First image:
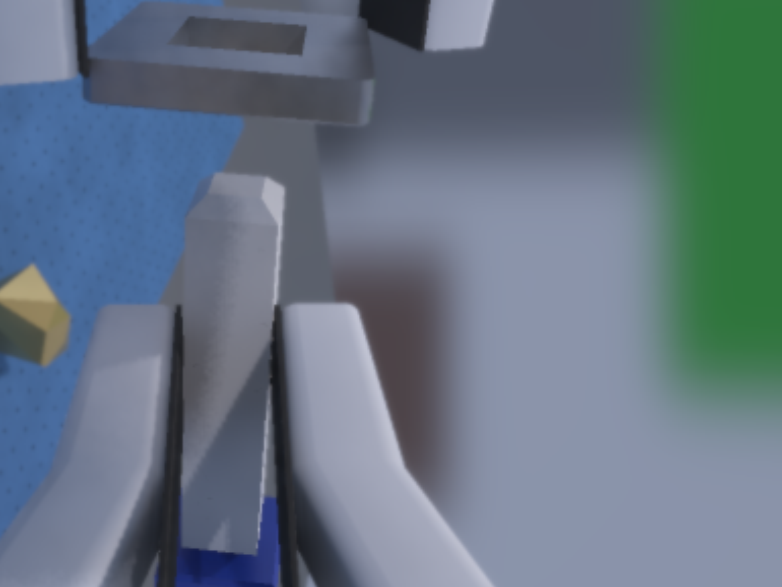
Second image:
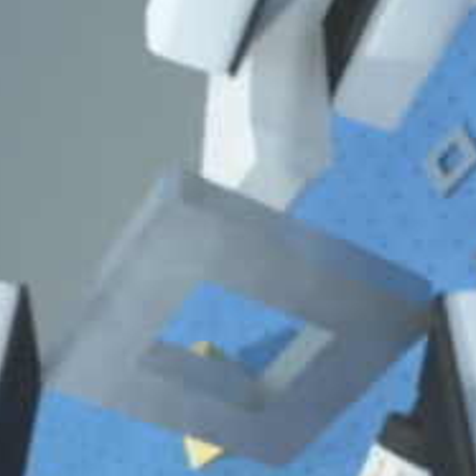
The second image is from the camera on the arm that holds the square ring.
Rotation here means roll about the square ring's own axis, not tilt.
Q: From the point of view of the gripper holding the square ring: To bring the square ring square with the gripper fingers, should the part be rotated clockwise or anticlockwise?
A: anticlockwise
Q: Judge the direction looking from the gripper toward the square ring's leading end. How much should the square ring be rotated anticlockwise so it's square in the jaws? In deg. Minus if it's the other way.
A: 29
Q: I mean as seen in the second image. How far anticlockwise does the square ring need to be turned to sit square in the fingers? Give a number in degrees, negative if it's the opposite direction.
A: 29
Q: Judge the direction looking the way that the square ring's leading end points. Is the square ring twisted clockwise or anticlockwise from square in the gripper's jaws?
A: clockwise
